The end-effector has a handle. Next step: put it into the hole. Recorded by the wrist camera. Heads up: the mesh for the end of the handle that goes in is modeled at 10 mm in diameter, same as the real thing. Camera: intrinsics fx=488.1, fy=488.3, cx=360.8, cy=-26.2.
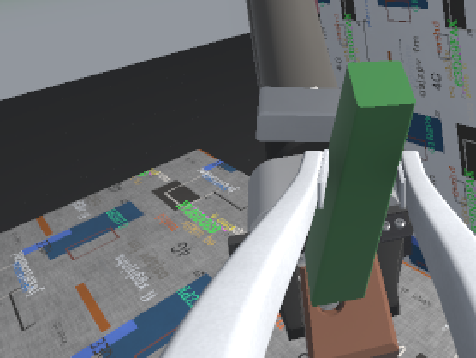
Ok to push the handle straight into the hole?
Not yet. Tilt the handle's back end 7 degrees left, pivoting on its leading end. Shift the handle 1.0 mm right and 1.1 mm away from the camera. Then guide it straight in.

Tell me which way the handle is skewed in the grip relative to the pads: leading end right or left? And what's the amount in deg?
Left, 9 degrees

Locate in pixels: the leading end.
(328, 297)

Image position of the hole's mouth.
(330, 299)

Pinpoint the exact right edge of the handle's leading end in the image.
(339, 297)

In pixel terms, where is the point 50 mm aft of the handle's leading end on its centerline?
(343, 236)

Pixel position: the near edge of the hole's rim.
(330, 313)

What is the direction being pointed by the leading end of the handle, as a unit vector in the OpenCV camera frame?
[-0.15, 0.82, 0.55]

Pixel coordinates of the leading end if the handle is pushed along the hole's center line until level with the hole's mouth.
(328, 302)
